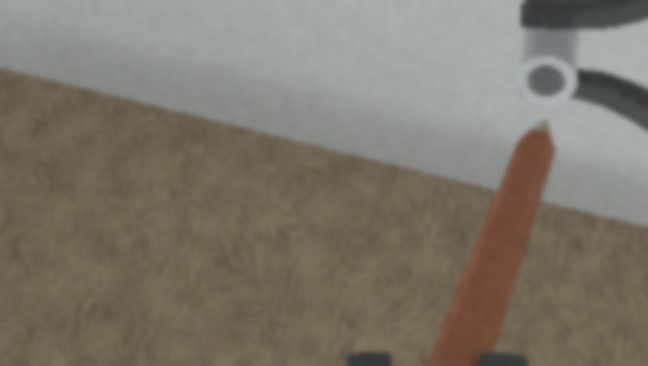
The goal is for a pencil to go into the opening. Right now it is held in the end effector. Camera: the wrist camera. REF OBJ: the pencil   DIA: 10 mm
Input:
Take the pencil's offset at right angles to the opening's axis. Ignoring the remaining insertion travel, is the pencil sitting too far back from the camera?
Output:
Yes.
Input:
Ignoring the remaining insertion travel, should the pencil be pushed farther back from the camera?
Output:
No.
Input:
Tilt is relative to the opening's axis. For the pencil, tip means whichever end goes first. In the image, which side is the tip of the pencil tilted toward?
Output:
Right
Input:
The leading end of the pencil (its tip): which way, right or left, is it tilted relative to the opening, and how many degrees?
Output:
Right, 5°
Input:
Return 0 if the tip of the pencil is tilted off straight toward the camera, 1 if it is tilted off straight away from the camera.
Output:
1
